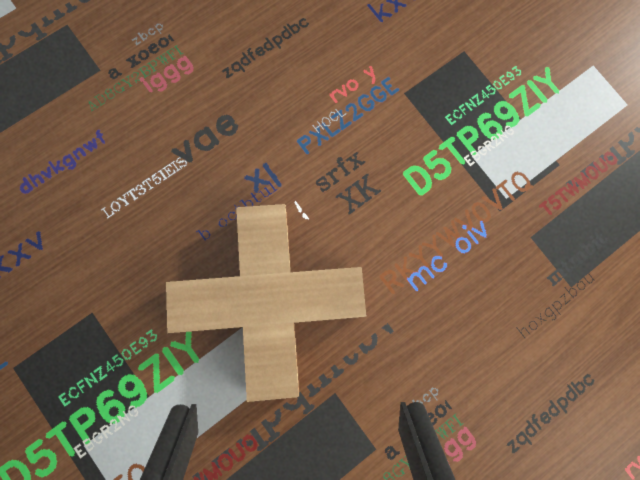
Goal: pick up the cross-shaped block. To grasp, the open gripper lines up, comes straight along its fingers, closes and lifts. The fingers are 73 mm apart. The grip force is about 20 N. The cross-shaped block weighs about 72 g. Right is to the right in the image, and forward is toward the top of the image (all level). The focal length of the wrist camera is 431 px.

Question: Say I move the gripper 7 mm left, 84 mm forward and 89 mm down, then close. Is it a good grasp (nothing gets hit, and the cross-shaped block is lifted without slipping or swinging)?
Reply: Yes

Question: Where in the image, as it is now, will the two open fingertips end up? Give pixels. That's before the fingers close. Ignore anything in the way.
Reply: (227, 230) and (350, 231)

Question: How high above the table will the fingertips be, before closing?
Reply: 12 mm
